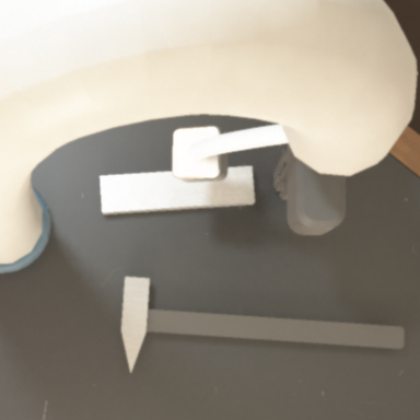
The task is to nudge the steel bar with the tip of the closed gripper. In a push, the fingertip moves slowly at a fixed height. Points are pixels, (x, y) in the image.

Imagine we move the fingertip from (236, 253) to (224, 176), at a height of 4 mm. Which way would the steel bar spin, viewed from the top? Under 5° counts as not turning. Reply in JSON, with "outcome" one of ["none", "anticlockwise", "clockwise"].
{"outcome": "anticlockwise"}
